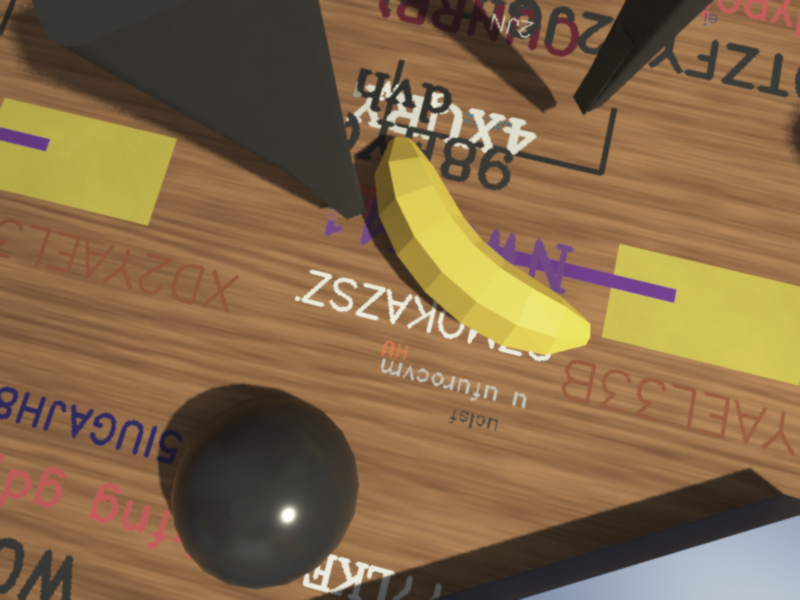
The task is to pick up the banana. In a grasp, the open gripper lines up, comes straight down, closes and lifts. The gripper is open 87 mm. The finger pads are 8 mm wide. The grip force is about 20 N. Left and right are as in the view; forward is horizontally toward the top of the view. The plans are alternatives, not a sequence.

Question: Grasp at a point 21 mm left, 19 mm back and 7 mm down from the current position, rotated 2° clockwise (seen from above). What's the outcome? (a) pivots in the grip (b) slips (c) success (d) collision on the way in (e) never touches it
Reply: c

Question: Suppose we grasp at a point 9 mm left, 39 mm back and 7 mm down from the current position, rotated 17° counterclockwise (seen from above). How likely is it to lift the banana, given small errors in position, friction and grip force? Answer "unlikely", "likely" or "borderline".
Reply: likely

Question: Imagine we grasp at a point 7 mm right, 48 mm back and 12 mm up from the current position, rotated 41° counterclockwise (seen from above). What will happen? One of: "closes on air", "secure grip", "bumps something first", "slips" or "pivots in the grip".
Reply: closes on air
